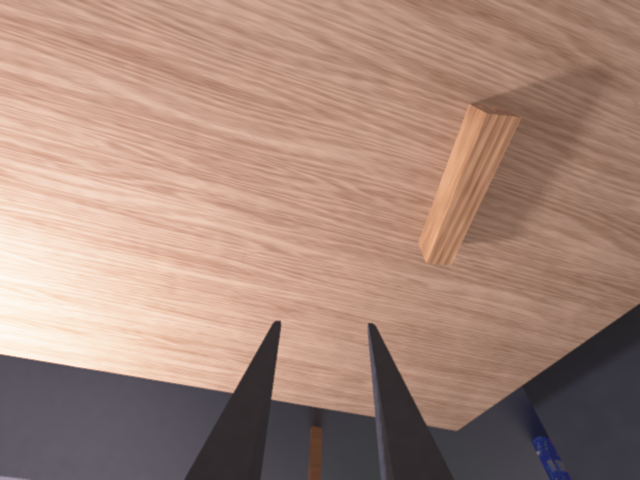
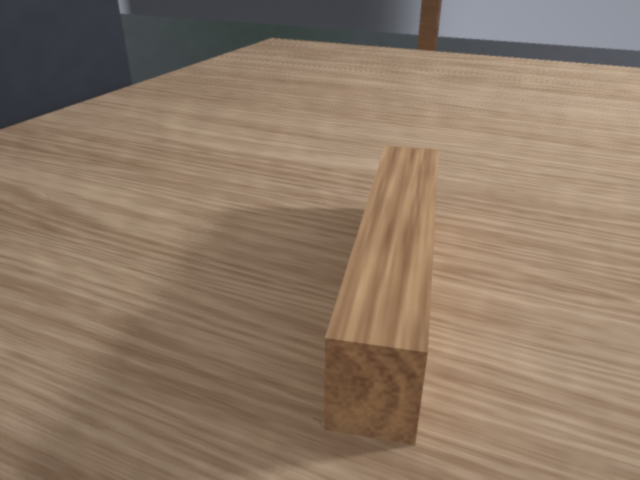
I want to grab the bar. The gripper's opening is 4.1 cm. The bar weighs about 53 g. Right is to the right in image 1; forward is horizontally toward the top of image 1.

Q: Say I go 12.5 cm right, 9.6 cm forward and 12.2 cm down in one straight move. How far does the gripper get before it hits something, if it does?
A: All the way
